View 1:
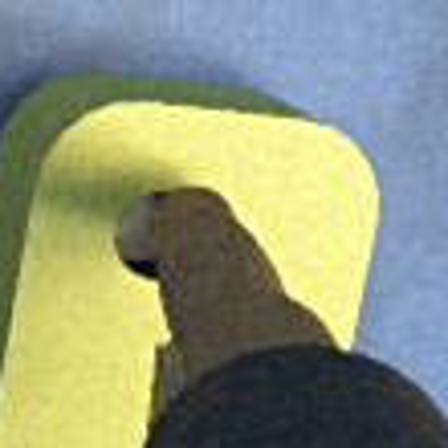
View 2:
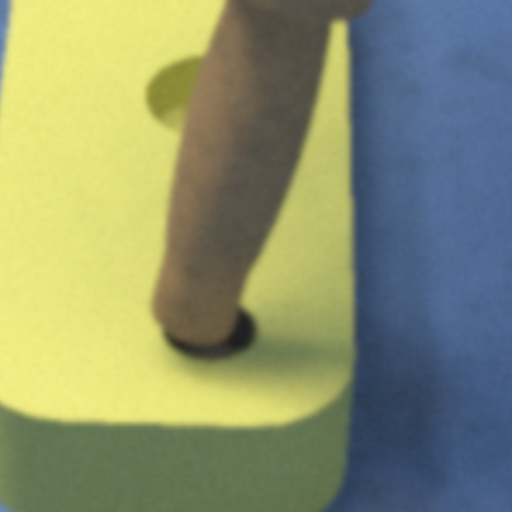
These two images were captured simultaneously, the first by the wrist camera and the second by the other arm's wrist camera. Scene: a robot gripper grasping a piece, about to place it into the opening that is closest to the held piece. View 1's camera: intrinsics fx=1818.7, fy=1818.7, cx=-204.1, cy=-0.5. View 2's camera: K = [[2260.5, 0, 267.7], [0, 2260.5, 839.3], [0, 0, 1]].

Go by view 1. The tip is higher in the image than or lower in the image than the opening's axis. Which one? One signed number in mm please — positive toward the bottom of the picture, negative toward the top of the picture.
-2.3
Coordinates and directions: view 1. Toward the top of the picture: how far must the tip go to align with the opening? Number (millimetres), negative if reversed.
-2.3
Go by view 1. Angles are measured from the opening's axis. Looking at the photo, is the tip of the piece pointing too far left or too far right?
It's pointing too far right.
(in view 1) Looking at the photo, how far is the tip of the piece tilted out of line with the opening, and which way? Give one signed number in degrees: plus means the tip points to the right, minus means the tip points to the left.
14°
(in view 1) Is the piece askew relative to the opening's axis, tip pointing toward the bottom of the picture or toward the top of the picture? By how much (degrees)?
up, 2°
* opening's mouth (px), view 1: (159, 236)
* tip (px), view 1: (193, 222)
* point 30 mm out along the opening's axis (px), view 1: (290, 350)
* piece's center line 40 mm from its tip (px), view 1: (264, 409)
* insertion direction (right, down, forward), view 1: [-0.16, -0.18, 0.97]
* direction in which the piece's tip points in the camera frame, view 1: [0.08, -0.22, 0.97]
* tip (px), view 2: (190, 317)
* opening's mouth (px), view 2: (209, 328)
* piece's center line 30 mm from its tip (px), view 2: (278, 17)
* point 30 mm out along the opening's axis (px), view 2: (214, 40)
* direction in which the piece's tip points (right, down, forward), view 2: [-0.26, 0.64, 0.72]
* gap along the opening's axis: 3.3 mm
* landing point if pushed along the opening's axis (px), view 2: (190, 346)
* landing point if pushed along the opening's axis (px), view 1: (181, 212)
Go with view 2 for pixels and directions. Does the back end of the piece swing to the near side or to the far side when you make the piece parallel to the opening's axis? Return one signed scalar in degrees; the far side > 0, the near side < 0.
-4
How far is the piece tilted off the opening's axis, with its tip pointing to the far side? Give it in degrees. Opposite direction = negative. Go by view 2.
-4
